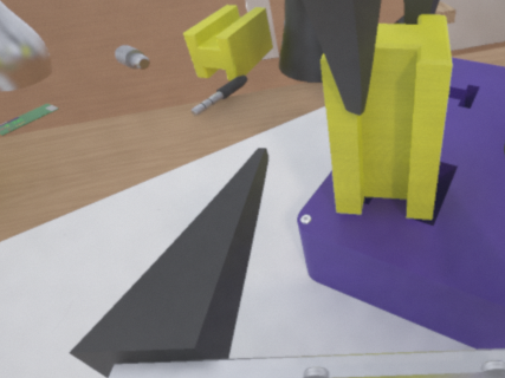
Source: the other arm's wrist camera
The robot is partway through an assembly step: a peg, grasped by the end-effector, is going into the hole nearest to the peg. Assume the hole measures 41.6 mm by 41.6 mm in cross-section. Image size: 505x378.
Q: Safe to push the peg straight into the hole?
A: Not yet. Roll the peg 18 degrees clockwise, as seen from its rear end. Shift the peg 8.2 mm to the right and 3.3 mm further from the camera. Then push it straight in.

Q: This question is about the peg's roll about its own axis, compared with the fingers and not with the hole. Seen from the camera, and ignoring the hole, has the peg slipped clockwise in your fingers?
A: No

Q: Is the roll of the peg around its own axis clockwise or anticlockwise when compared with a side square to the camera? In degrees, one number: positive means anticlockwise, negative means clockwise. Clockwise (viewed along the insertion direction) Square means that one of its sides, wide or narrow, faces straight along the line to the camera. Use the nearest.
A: -4
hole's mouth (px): (404, 181)
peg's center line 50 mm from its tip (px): (388, 93)
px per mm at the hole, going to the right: 2.1
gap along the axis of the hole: 0.5 mm
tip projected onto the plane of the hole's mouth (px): (387, 185)
